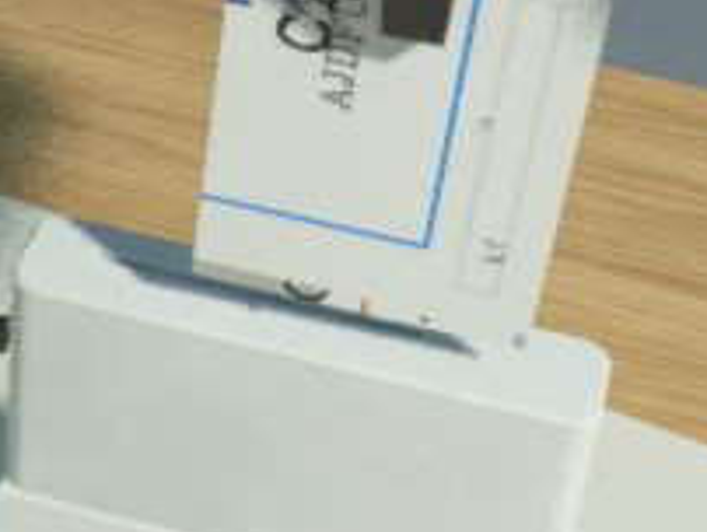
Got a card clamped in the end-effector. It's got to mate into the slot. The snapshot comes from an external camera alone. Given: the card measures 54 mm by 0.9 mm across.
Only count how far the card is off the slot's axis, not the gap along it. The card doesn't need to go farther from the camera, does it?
Yes, it does.
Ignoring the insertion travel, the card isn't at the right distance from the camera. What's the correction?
Move it farther from the camera.
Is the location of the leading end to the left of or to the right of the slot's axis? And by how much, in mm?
15.8 mm right
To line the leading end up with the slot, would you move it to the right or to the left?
left
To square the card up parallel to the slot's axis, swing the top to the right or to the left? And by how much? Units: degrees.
2° left
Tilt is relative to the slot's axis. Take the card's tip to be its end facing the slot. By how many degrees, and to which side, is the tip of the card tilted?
2° to the left
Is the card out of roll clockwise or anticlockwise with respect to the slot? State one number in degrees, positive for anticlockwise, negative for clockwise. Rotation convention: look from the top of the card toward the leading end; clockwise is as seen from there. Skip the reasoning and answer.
3
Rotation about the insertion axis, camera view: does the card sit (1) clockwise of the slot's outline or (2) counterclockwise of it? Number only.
2
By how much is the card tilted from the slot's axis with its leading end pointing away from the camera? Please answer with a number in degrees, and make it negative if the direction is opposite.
1
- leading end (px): (357, 310)
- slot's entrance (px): (260, 296)
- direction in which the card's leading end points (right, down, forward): [-0.11, 0.83, 0.55]
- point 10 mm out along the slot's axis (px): (266, 249)
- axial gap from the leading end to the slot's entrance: 8.6 mm
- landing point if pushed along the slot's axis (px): (351, 351)
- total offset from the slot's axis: 18.7 mm
